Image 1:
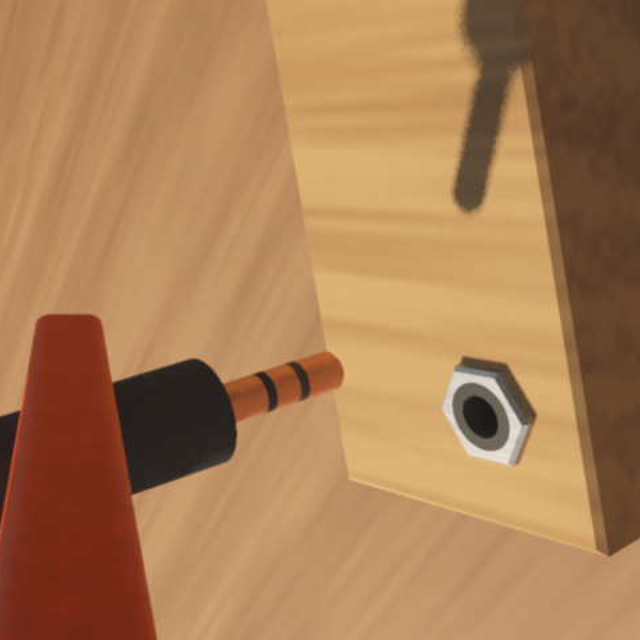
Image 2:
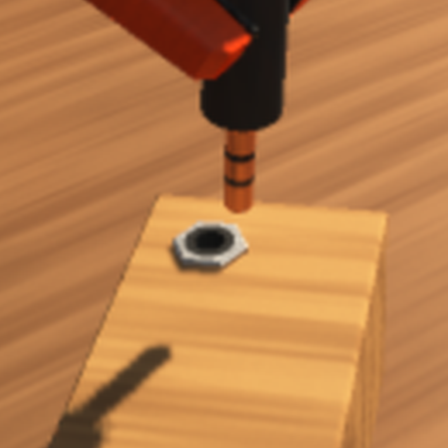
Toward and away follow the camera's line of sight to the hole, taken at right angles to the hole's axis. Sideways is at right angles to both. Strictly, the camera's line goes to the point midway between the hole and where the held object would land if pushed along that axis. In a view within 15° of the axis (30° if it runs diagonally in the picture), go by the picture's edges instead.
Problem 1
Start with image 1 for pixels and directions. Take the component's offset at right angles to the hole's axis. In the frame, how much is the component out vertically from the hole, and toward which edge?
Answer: 9 mm, toward the top edge

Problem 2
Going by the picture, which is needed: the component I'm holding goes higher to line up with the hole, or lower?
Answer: lower

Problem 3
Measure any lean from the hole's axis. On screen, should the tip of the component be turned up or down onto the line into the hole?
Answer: up

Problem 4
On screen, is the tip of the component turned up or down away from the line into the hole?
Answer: down

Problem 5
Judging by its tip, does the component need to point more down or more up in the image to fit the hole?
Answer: up

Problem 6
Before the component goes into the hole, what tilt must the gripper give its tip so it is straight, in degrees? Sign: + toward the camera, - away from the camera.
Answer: -4°

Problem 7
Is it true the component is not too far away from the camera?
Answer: No

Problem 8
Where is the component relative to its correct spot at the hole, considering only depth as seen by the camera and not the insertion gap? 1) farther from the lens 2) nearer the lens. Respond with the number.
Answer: 1
